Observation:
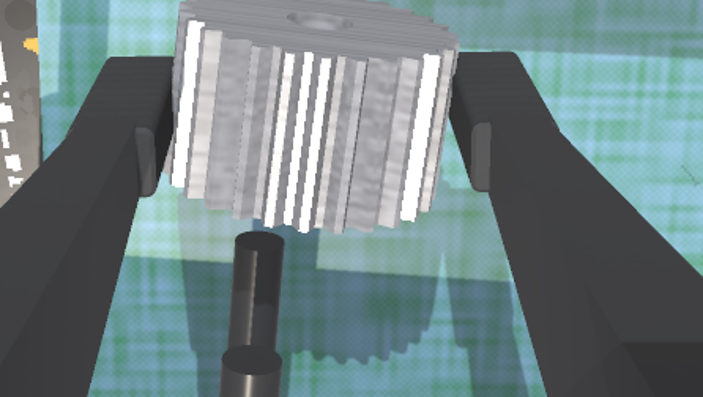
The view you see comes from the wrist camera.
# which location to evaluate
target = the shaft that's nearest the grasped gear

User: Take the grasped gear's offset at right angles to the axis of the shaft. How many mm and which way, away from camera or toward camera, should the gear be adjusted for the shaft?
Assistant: 2.3 mm toward the camera.
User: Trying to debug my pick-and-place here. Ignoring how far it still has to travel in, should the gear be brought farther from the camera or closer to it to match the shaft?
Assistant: Closer
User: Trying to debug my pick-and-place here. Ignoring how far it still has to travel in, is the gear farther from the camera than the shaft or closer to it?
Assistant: Farther
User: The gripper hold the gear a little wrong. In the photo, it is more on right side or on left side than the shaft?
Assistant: Right side
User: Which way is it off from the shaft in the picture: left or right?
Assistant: Right
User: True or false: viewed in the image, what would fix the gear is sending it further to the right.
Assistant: False
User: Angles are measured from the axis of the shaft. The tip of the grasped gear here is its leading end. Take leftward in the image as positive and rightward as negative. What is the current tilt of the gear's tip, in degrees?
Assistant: 2°
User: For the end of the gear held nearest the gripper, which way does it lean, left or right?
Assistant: right
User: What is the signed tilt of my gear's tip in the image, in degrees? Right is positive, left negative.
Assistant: -2°
